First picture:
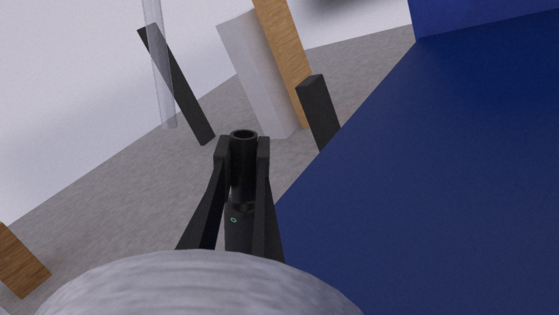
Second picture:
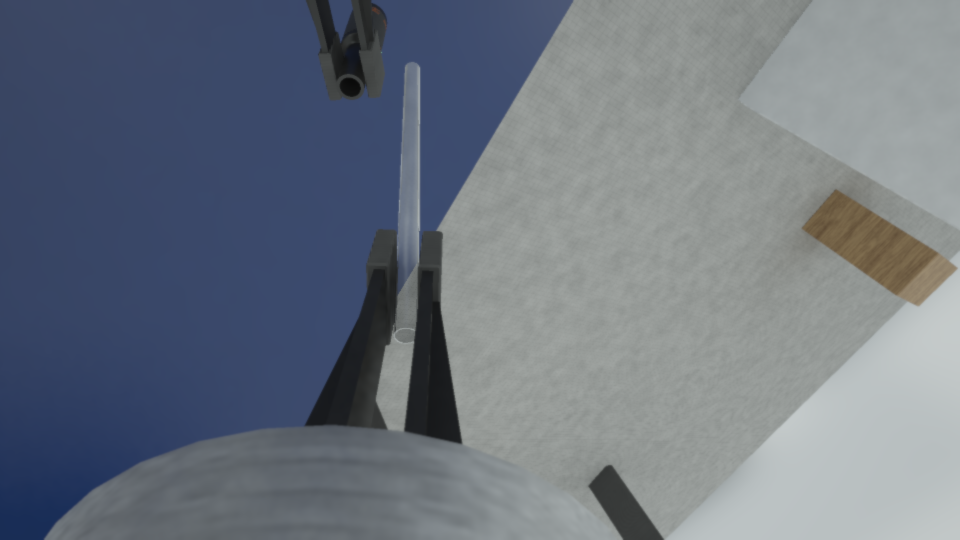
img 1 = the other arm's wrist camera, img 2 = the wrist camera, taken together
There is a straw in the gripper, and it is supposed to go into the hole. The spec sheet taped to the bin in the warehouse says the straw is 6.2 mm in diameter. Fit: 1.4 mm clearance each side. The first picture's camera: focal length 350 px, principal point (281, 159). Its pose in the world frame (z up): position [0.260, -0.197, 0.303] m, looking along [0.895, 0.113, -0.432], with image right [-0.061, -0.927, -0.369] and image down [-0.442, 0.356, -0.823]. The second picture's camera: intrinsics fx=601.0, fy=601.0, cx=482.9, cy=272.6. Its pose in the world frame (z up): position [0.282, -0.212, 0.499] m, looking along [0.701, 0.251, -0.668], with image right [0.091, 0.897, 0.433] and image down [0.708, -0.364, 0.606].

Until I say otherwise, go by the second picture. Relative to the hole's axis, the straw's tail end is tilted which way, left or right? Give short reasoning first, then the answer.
Leading end at (412, 69)
50 mm back along its center line: (410, 134)
If it were straight, that would be at (403, 134)
The difference has a component of 7.0 px right
At about 2.87 px/mm, that's 7.0 / 2.87 = 2.4 mm
Its tail end leans asin(2.4 / 50) = 3° that way, so its leading end points left
=> Right

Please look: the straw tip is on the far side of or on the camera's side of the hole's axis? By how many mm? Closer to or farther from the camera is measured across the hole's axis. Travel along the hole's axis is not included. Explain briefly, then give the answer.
The second picture: leading end at (412, 69), hole at (350, 87)
The first picture: leading end at (169, 126), hole at (243, 134)
Let g be the gap along the axis, d the offset away from the second picture's camera, and s the offset to the right in the second picture
s ≈ 23.5 mm
In the second picture it looks -15.2 mm out along the axis: 0.49 g + 0.87 d - 0.08 s = -15.2
In the first picture it looks 2.9 mm out along the axis: 0.93 g + 0.34 d + 0.16 s = 2.9
Solving: g = 5.9 mm, d = -18.6 mm
=> Camera's side, 18.6 mm
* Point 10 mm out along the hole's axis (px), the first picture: (243, 112)
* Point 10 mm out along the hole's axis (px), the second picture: (347, 98)
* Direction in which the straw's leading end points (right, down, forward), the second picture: [-0.07, -0.70, 0.71]
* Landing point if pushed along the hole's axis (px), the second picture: (413, 62)
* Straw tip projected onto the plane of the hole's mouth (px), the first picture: (171, 140)
